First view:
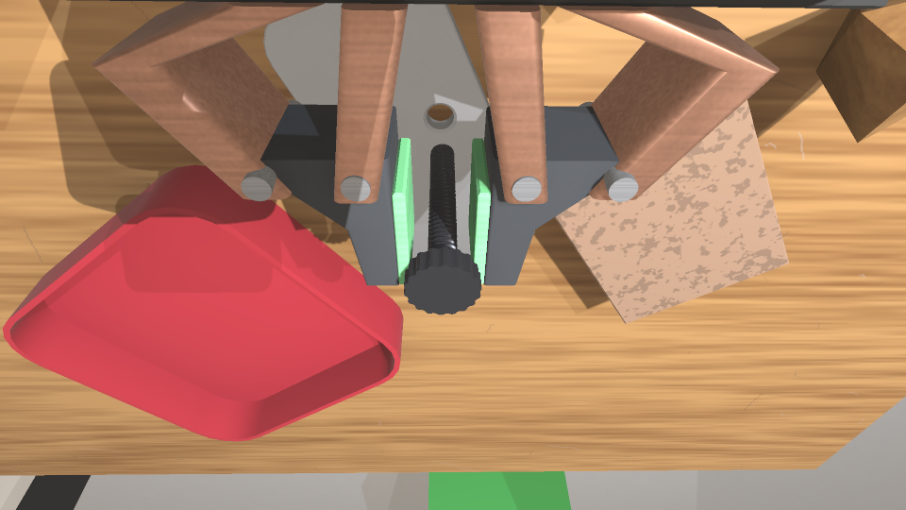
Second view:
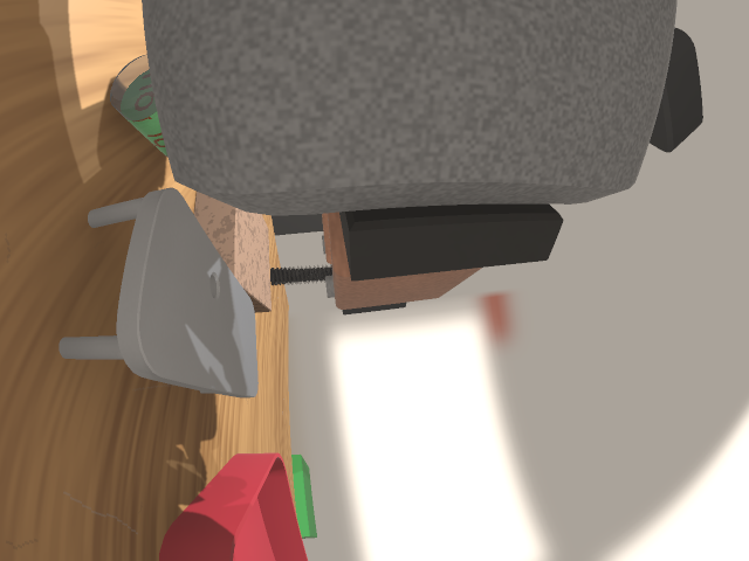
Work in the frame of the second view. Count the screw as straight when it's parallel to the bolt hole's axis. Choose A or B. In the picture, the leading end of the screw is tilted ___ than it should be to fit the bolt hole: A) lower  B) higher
B
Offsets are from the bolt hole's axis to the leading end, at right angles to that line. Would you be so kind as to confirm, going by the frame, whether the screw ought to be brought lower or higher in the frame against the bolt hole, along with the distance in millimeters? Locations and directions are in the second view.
Lower, 1 mm
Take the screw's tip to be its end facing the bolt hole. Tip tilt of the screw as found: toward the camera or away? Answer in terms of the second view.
As found, the tip is tilted 2° toward the camera.
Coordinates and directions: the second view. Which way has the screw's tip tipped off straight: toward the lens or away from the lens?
Toward the lens, by 2°.
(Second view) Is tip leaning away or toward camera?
toward
